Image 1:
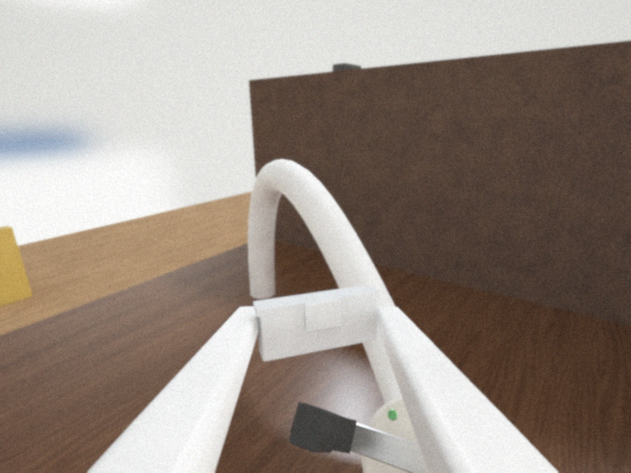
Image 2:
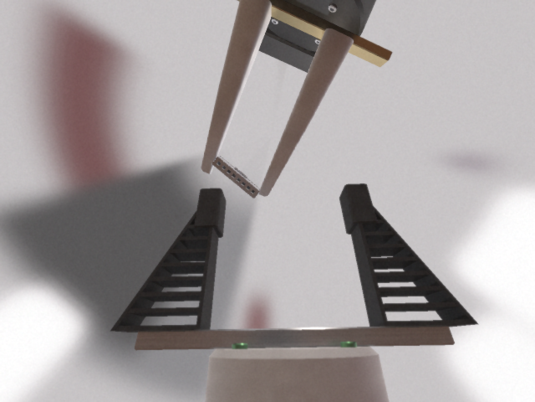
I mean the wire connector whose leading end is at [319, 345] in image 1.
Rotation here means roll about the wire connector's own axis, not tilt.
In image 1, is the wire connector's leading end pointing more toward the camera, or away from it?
away

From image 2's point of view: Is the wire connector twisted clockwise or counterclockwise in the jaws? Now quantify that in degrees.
17.7° clockwise

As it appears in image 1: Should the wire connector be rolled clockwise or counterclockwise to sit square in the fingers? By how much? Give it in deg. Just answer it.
17.7° clockwise
